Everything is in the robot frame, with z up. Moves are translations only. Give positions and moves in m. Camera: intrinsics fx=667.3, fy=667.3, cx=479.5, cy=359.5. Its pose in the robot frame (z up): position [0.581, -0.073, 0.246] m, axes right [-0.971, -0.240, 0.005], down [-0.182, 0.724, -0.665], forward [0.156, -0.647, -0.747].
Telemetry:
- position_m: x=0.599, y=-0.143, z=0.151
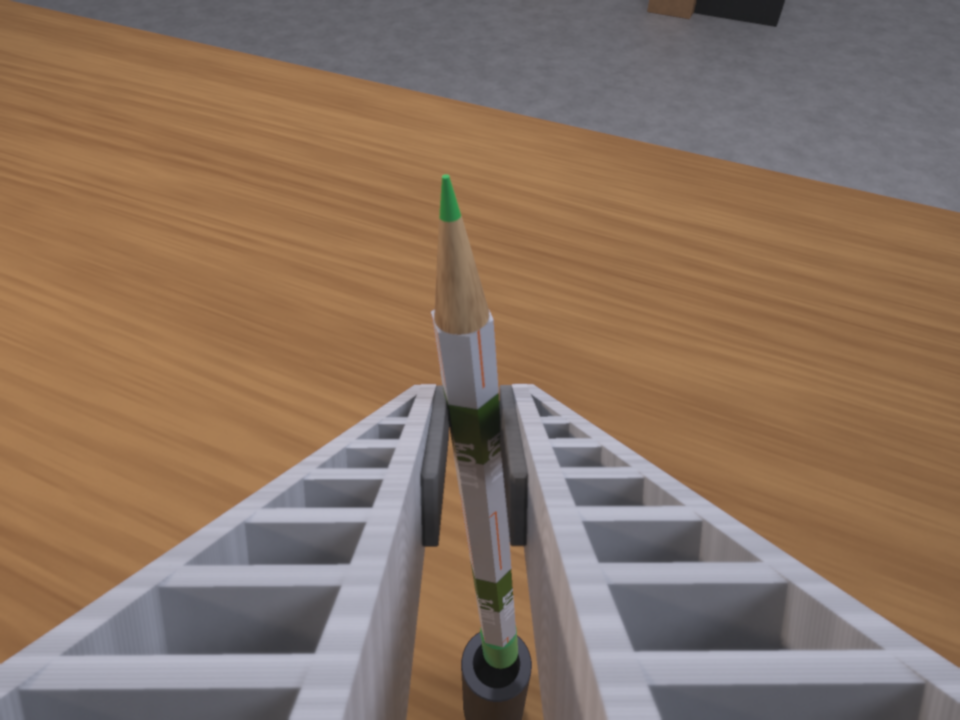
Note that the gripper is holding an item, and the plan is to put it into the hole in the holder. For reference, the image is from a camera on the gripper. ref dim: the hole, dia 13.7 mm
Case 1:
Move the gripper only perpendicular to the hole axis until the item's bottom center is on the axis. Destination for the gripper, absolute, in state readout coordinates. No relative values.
x=0.600, y=-0.143, z=0.151
